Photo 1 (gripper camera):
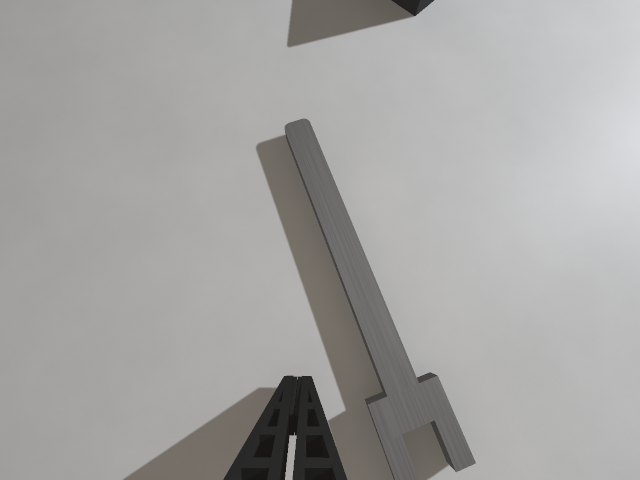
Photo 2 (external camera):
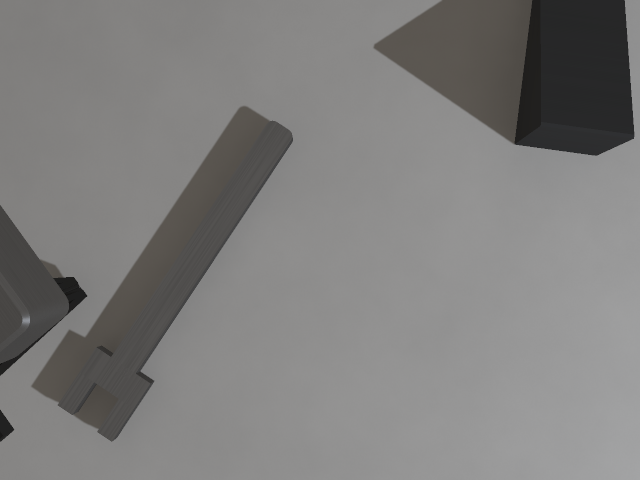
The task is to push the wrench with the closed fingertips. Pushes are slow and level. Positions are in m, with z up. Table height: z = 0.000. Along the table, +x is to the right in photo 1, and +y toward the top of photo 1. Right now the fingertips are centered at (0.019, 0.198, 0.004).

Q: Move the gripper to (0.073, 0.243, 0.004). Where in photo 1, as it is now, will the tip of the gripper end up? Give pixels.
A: (401, 291)

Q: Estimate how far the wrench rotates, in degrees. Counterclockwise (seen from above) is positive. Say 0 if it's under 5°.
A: 19
